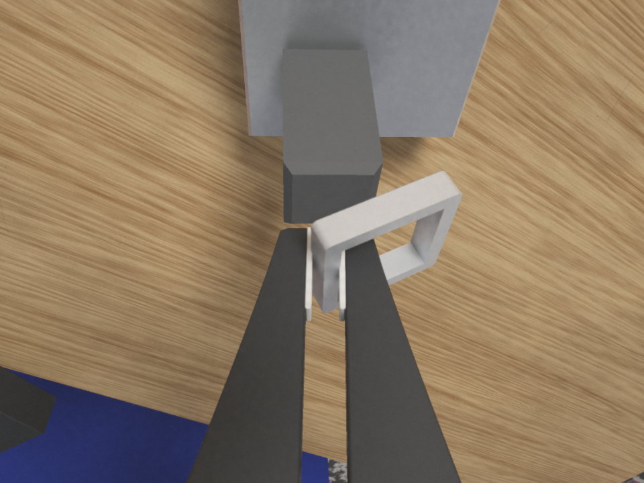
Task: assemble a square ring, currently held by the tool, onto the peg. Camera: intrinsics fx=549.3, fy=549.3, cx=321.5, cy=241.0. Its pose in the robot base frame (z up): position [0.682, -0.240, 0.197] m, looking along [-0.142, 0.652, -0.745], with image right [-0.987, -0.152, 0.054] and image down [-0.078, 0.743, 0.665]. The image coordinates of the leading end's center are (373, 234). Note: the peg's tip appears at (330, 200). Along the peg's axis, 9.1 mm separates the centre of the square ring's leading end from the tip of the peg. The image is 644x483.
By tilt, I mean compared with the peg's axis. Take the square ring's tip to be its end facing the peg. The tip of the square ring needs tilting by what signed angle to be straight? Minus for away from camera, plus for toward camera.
-7°

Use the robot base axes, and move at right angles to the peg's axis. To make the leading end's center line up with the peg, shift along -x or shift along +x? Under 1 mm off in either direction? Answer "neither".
+x

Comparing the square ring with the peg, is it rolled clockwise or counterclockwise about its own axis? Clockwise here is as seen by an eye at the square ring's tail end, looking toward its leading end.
counterclockwise

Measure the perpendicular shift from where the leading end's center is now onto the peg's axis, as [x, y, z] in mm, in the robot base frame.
[9.1, 0.2, 0.2]

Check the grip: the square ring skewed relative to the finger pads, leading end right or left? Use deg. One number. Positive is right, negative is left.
-26

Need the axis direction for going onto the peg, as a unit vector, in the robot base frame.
[0.03, -0.23, -0.97]

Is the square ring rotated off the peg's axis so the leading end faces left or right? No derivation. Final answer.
left

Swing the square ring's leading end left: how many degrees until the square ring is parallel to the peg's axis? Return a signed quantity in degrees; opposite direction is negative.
-23

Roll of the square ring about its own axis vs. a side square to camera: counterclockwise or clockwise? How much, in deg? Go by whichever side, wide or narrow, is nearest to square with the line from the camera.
21° clockwise

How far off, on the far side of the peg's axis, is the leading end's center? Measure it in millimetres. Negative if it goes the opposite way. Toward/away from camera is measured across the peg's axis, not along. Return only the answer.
+2.2

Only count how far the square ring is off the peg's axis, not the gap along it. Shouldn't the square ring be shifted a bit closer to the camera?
Yes
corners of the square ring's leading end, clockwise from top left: (310, 222), (446, 167), (420, 244), (310, 291)
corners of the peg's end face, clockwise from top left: (292, 174), (373, 174), (364, 223), (291, 223)
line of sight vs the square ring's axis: 65°
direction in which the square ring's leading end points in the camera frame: [-0.44, -0.78, 0.45]
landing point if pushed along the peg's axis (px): (369, 202)
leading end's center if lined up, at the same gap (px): (332, 232)
